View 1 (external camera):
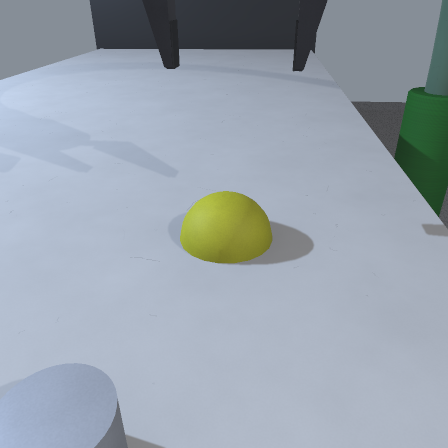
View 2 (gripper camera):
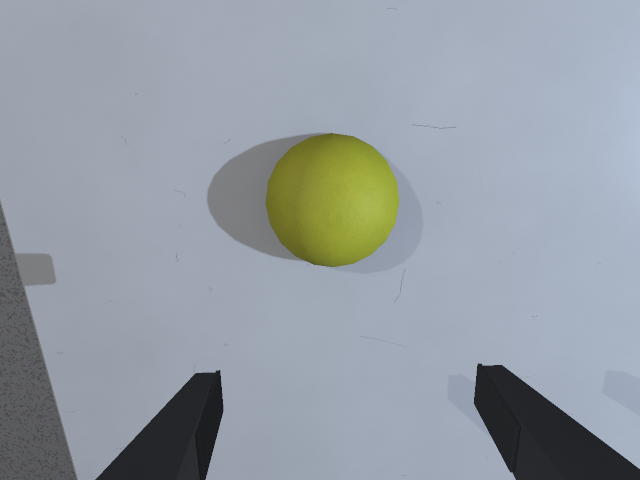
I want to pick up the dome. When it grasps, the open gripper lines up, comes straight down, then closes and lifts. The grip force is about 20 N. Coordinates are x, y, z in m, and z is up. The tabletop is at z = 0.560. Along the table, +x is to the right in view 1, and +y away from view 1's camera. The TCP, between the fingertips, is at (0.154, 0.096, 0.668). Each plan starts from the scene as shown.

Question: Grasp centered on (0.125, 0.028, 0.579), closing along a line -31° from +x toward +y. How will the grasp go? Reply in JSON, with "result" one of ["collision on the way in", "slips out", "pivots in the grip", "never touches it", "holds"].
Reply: {"result": "never touches it"}

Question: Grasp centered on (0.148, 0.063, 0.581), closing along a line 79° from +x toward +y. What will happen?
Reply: It slips out of the fingers as they lift.

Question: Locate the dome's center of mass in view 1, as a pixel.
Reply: (226, 222)
